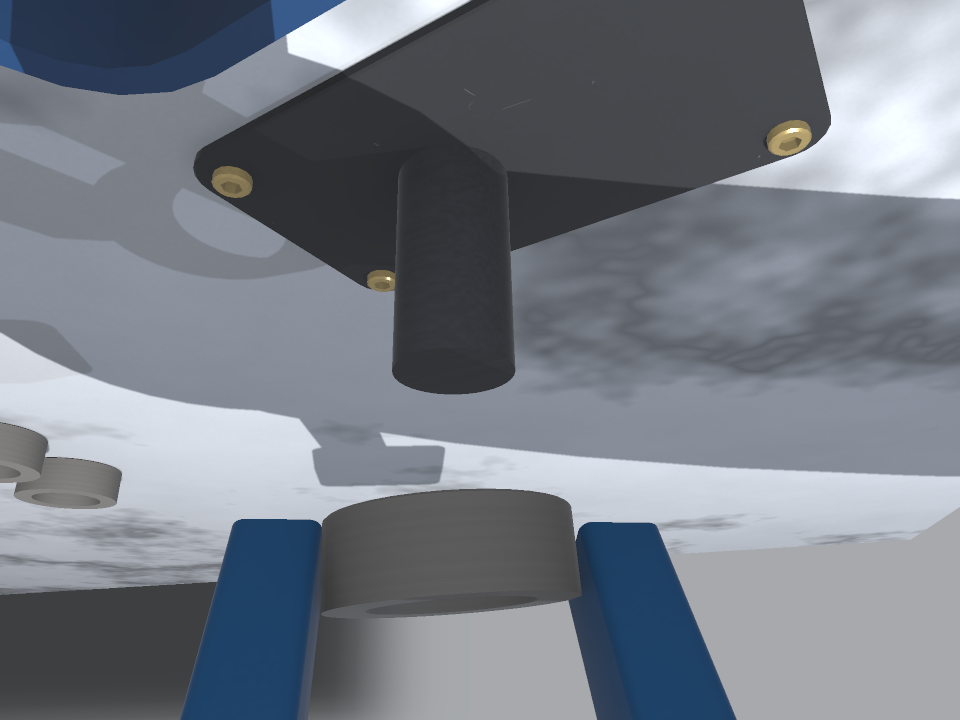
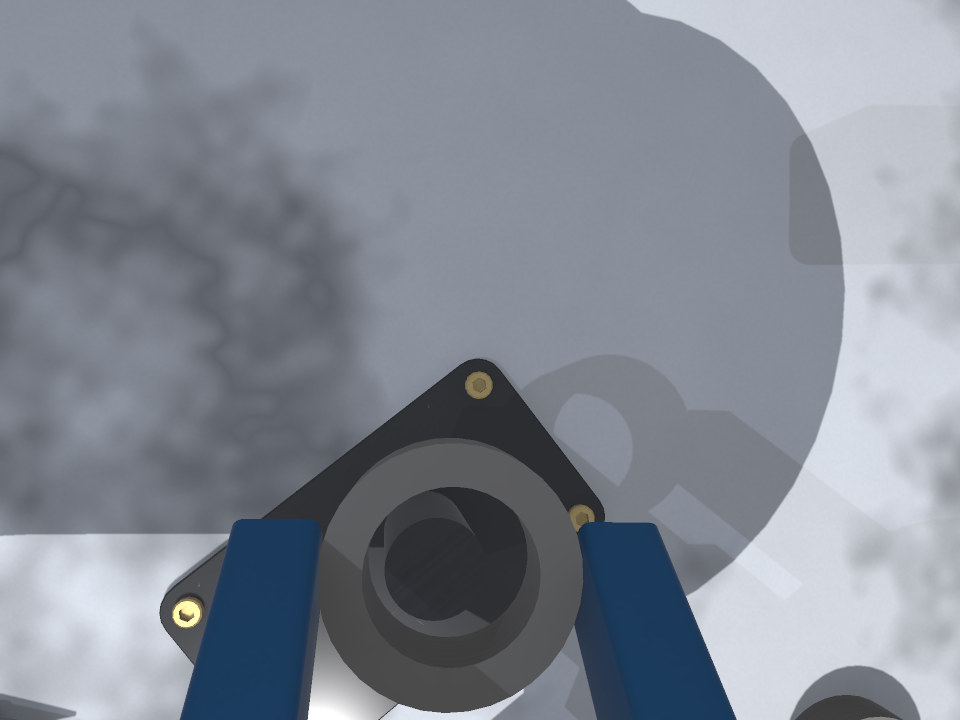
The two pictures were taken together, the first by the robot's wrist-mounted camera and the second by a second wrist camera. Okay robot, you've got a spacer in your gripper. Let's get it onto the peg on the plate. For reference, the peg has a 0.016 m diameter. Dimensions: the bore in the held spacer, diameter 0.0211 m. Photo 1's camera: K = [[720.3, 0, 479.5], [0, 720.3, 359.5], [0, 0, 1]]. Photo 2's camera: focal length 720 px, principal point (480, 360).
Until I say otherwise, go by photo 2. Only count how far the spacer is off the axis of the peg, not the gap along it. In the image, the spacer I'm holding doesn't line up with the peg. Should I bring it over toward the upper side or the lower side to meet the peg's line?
lower

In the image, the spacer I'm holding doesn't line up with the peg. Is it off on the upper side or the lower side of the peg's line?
upper

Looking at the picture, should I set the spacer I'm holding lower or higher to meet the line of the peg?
lower

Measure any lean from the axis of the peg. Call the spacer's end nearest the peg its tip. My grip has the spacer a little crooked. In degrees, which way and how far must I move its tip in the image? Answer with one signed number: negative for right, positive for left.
3°

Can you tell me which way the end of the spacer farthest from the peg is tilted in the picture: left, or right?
Left
